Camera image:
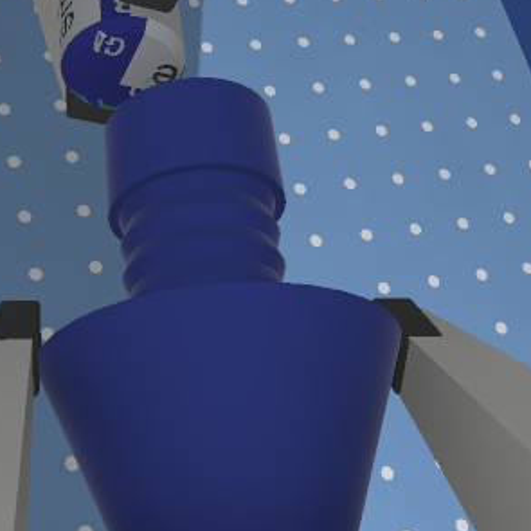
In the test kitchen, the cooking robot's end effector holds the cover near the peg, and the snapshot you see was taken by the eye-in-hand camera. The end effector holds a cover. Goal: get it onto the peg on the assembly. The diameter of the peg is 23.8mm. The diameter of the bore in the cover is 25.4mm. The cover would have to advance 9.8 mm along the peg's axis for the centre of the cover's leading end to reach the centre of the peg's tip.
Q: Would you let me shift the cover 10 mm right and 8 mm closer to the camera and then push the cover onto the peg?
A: Not yet. That move goes the wrong way. Swing the cover's tail end 5° closer to the camera, pivoting on its leading end. Move the cover 10 mm left and 8 mm closer to the camera. Then slide it straight on.
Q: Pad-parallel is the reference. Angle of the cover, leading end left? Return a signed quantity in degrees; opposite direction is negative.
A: +1
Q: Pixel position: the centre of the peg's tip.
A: [123, 73]
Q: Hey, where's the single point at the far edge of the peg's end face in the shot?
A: [129, 109]
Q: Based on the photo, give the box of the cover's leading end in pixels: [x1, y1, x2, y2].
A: [103, 76, 270, 178]
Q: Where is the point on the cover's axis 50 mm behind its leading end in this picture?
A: [215, 383]
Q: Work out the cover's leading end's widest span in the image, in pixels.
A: 169 px
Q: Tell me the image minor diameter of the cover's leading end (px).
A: 100 px
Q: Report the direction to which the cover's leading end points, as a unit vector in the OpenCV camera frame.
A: [-0.02, -0.89, 0.46]
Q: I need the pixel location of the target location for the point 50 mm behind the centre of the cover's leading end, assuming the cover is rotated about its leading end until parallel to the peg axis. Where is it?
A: [220, 372]
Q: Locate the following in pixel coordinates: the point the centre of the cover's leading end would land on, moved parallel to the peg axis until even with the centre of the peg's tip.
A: [181, 93]
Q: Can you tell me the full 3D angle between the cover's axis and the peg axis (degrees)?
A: 5°
